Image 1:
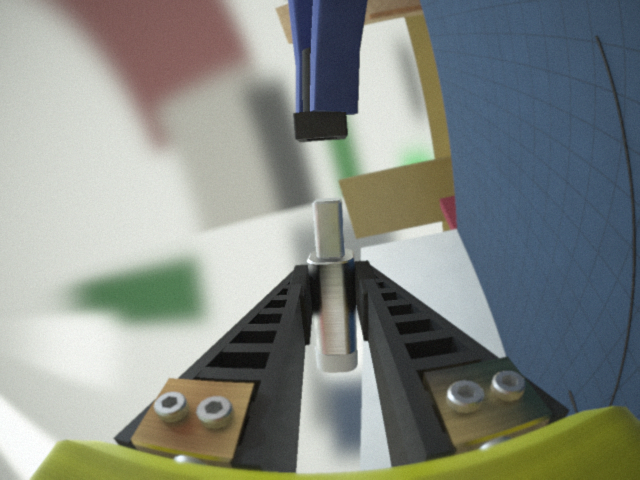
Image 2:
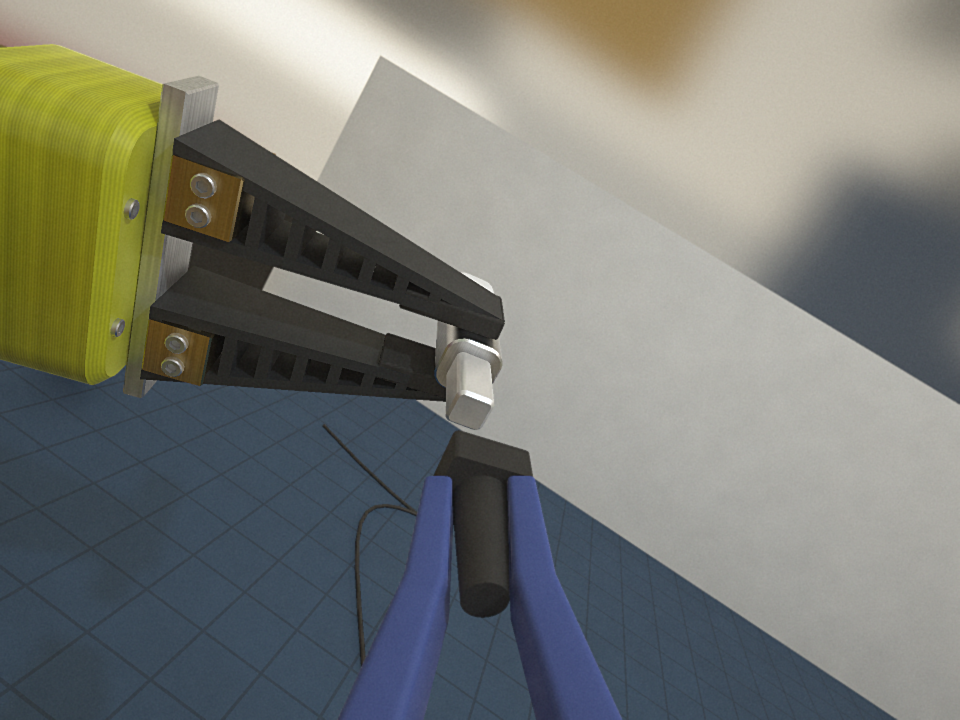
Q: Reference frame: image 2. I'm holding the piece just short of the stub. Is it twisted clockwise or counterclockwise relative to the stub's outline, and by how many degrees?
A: Counterclockwise, 3.7 degrees.

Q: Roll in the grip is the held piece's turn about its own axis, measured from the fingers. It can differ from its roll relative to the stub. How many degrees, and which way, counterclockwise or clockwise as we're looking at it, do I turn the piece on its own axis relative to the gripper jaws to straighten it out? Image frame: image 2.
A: 22.0 degrees counterclockwise

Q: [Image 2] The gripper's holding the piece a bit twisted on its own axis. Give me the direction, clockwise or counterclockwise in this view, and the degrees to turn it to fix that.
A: Counterclockwise, 22.0°

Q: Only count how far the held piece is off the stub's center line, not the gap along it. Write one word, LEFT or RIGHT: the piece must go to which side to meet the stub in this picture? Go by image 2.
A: LEFT

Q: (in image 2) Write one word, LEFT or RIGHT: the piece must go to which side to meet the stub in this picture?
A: LEFT

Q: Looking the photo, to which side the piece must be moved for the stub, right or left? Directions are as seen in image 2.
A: Left
